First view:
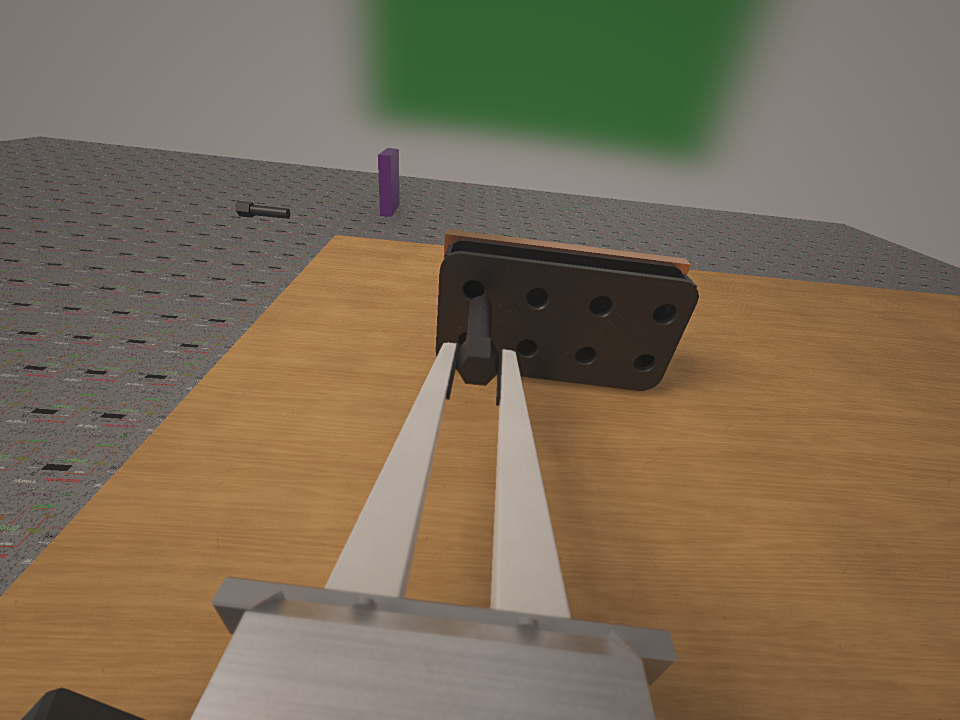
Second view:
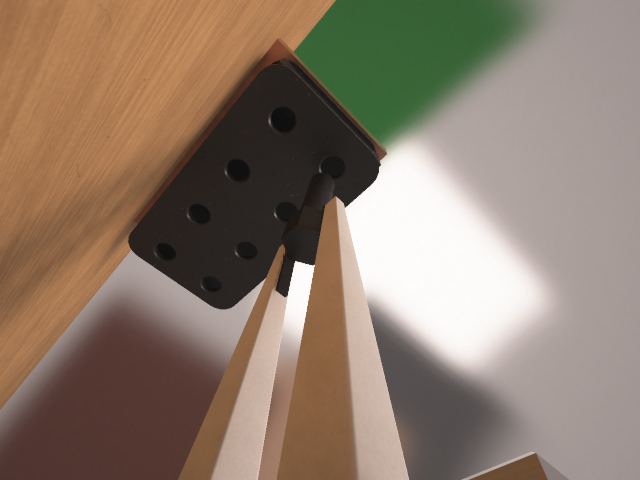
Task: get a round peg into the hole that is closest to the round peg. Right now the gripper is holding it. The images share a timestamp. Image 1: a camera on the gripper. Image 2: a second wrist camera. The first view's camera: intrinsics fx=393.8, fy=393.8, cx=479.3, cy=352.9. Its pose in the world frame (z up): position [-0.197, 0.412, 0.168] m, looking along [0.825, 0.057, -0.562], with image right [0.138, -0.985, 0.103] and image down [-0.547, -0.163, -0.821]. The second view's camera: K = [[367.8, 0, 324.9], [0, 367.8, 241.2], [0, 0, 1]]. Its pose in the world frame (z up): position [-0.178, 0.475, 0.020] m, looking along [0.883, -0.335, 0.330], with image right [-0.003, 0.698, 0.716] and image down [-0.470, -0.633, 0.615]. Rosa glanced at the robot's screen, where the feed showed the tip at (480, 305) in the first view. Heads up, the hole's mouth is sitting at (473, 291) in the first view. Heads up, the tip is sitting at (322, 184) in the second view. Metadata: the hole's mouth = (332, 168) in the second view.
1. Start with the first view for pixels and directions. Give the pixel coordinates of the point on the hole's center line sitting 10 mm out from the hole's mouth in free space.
(472, 298)
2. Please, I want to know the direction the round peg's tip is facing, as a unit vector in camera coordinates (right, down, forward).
[0.03, -0.59, 0.81]
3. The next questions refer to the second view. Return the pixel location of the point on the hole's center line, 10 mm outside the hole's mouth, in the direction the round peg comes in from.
(331, 174)
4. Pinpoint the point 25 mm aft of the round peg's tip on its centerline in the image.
(316, 205)
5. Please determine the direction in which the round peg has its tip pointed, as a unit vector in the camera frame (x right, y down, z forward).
[0.10, -0.52, 0.85]
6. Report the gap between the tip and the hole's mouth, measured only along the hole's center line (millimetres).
15.7
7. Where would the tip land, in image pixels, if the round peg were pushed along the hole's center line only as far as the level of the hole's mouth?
(323, 173)
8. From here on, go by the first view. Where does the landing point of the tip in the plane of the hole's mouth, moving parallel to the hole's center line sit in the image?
(482, 294)
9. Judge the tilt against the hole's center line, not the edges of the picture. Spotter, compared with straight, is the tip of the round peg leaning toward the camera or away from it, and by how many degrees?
Toward the camera, 2°
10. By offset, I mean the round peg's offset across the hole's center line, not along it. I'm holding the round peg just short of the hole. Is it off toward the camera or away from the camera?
It's off away from the camera.
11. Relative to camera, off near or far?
Far
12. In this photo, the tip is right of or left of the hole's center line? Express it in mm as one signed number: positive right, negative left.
5.5
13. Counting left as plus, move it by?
5.5 mm
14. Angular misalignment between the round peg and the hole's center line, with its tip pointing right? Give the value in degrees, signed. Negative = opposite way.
-3
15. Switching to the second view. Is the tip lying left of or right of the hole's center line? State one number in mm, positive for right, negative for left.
-4.3
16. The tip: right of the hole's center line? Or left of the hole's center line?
left
